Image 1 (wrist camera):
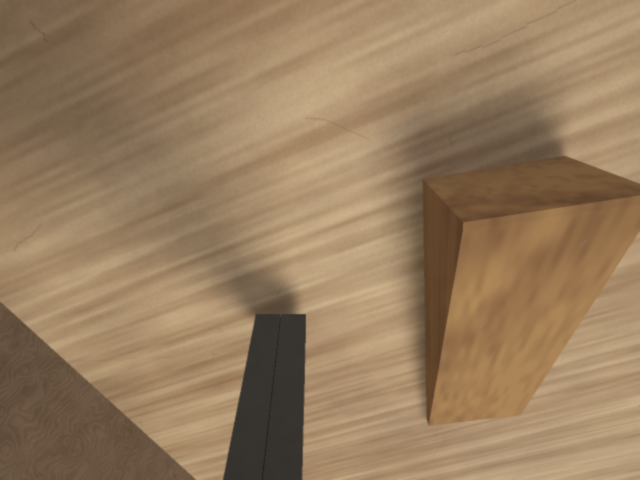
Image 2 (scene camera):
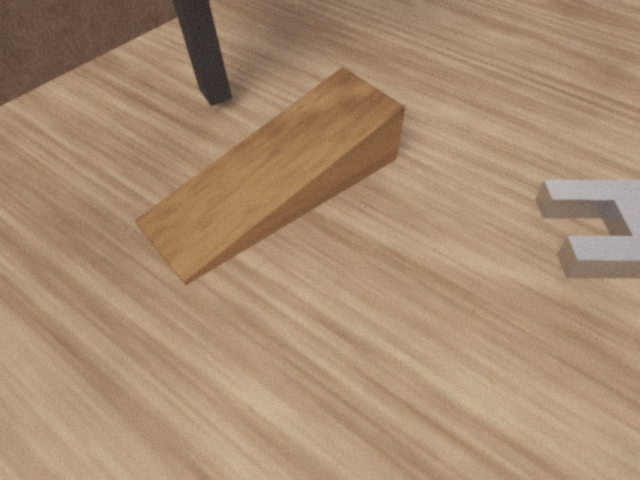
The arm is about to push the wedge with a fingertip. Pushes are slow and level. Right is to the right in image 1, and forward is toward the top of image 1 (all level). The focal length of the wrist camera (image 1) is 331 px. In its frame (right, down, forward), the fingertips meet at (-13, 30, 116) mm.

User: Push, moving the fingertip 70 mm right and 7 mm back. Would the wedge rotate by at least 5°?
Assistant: Yes.

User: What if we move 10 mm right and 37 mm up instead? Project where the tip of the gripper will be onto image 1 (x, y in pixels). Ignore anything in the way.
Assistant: (309, 427)
